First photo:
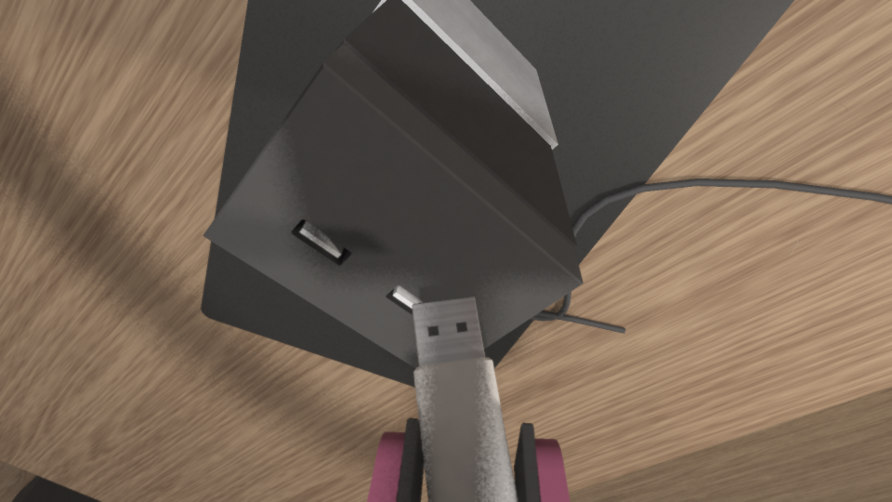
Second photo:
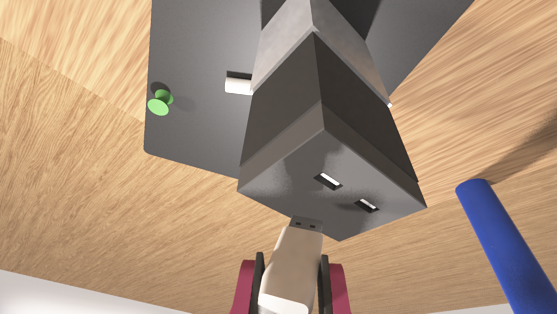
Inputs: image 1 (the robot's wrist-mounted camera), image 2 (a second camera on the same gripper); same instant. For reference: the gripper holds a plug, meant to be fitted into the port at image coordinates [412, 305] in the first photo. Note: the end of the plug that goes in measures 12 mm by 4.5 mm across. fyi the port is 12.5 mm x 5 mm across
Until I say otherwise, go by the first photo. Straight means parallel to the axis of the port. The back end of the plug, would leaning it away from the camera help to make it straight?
No

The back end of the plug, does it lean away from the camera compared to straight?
Yes

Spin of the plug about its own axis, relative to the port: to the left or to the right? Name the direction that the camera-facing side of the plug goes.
left

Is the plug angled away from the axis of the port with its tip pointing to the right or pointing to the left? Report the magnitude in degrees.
left, 16 degrees

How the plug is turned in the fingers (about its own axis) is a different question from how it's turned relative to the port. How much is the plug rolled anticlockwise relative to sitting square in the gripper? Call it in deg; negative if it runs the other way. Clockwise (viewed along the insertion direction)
-4

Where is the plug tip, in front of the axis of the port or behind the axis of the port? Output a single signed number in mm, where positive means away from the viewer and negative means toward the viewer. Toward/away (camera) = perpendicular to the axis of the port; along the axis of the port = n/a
-13

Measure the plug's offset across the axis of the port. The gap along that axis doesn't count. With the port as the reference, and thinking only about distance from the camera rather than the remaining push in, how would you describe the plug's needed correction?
Further from the camera

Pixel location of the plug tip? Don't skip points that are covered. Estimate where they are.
(443, 303)

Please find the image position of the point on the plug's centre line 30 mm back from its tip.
(468, 474)

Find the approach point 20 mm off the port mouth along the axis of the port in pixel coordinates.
(399, 376)

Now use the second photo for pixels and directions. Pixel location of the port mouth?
(328, 181)

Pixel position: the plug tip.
(306, 222)

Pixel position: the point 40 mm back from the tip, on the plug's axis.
(283, 305)

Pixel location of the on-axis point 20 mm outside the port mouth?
(333, 230)

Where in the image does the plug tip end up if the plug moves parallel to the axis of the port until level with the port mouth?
(306, 198)

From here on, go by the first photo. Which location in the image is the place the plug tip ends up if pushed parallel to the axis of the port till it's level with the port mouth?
(447, 266)
